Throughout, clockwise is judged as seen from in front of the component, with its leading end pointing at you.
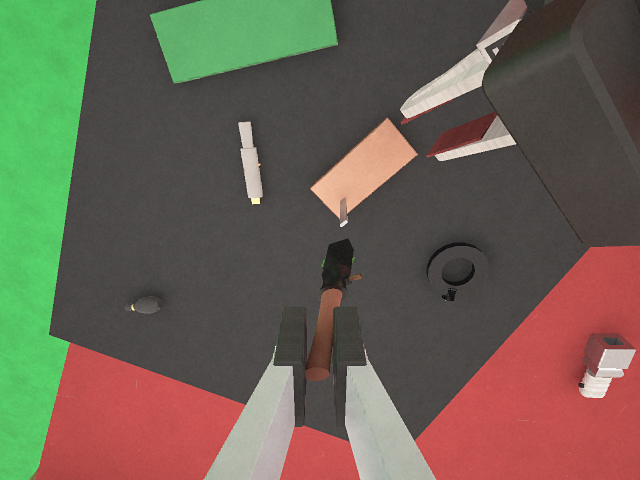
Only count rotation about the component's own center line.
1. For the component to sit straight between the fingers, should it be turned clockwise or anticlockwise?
Anticlockwise
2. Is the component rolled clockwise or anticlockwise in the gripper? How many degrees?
Clockwise, 25°
